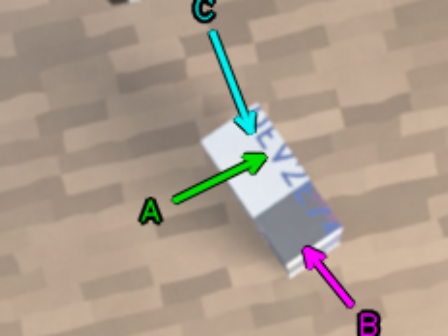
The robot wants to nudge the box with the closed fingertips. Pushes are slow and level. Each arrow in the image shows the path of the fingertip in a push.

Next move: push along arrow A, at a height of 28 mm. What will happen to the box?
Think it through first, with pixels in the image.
The push goes from (175, 200) to (262, 157).
In the image, it goes mostly right.
The center of mass is at (274, 196).
The push's line passes above the center of mass.
Pushing right, above the center of mass, turns it clockwise.
Answer: It slides, and turns clockwise by about 45° (seen from above).
